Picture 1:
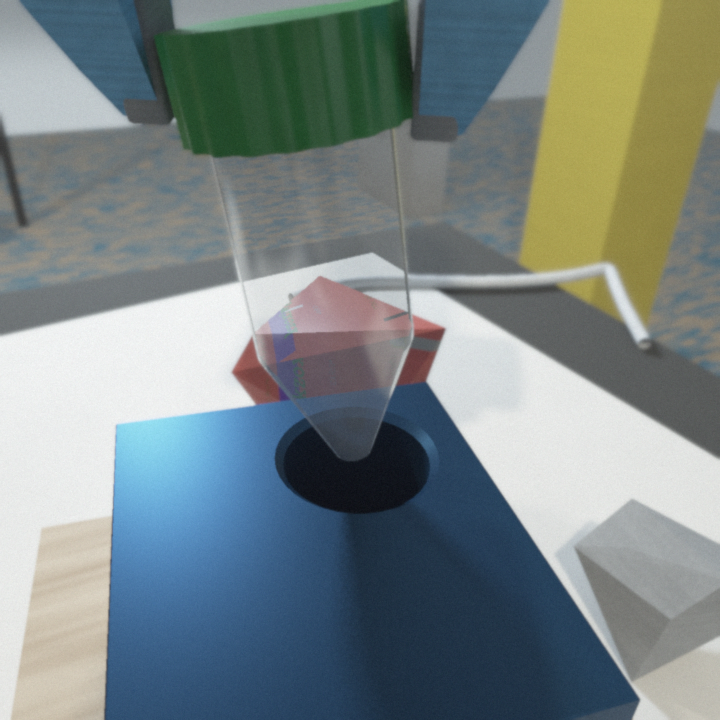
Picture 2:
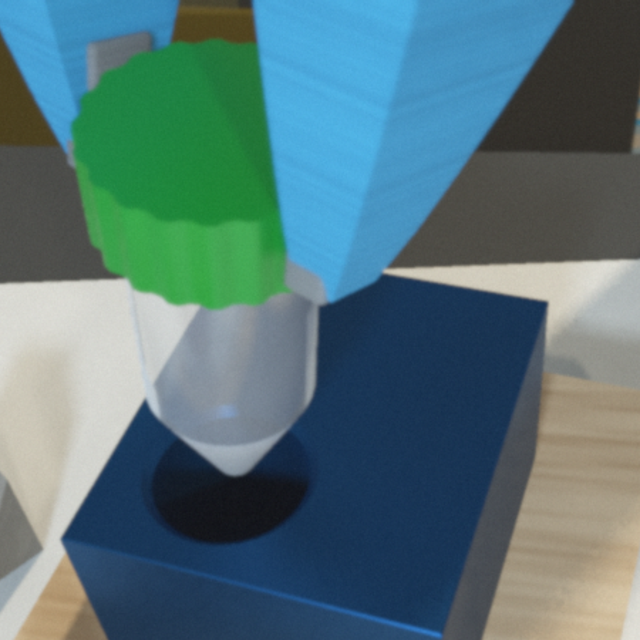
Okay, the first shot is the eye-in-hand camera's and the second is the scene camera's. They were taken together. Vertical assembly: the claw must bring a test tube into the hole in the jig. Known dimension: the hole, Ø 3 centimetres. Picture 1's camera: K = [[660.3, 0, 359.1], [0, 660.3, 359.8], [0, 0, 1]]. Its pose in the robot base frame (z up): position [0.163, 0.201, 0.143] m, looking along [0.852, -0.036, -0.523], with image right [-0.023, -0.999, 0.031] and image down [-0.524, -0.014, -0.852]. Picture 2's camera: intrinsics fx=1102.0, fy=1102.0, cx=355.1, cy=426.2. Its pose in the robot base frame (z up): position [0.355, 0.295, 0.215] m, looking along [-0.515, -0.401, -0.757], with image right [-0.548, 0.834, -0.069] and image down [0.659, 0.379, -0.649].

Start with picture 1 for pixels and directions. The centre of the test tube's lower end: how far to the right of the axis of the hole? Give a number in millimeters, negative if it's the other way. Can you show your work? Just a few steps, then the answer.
Bottom at [353, 449], hole at [357, 454]
Gap along the axis ≈ 2.5 mm
Pushed straight in, it lands at [353, 459]
Its miss has a component of 3.7 px left
Scale that way ≈ 4.95 px/mm
Offset = 3.7 / 4.95 = 0.7 mm
Answer: -0.7
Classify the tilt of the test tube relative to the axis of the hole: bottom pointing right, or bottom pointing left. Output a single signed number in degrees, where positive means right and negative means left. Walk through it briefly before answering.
Bottom at [353, 449]
50 mm back along its center line: [313, 205]
If it were straight, that would be at [361, 204]
The difference has a component of 49.0 px left
At about 6.24 px/mm, that's 49.0 / 6.24 = 7.9 mm
Its top leans asin(7.9 / 50) = 9° that way, so its bottom points right
Answer: 9
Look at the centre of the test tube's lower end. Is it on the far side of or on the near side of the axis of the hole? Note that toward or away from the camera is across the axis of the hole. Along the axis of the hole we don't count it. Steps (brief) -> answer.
Picture 1: bottom at [353, 449], hole at [357, 454]
Picture 2: bottom at [235, 459], hole at [229, 471]
Let g be the gap along the axis, d the offset away from picture 1's camera, and s the offset to the right in picture 1
s ≈ -0.8 mm
In picture 1 it looks 1.0 mm out along the axis: 0.77 g + 0.64 d = 1.0
In picture 2 it looks 1.9 mm out along the axis: 0.64 g - 0.49 d + 0.6 s = 1.9
Solving: g = 2.6 mm, d = -1.5 mm
Answer: Near side
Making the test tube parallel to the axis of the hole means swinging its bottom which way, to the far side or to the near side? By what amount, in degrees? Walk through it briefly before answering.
If it were straight, the test tube would be seen about 51° from end-on
It's seen about 52° from end-on
Its top leans 52 - 51 = 1° to the far side, so its bottom points to the near side
Answer: Far side, 1 deg
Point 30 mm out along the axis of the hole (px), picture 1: [362, 324]
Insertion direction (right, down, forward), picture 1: [-0.03, 0.85, 0.52]
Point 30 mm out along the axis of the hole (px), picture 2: [201, 358]
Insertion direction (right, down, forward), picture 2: [0.07, 0.65, 0.76]
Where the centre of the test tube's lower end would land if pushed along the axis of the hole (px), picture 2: [237, 467]
